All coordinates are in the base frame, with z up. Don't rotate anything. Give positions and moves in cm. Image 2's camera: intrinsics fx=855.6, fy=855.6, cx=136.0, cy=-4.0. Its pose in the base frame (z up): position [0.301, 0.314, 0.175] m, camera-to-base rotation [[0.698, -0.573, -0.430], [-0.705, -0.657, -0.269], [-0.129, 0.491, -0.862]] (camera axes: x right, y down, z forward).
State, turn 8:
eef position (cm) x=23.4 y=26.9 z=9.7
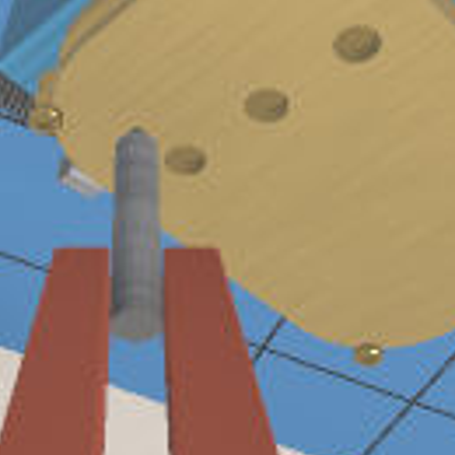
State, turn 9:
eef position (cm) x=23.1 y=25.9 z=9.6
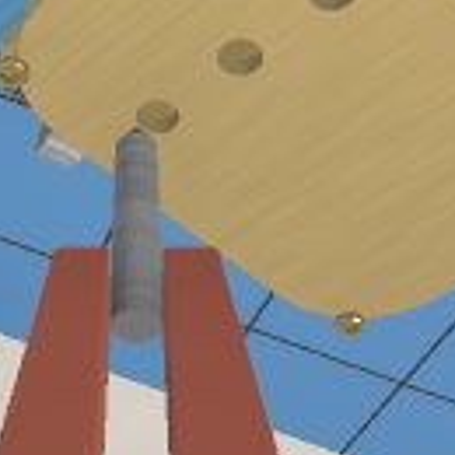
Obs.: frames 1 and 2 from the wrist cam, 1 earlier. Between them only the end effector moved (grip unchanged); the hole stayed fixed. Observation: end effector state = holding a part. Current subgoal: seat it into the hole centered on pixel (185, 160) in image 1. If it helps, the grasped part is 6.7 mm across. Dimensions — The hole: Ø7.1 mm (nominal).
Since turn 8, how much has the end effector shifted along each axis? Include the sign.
x=-0.3 y=-1.0 z=-0.1
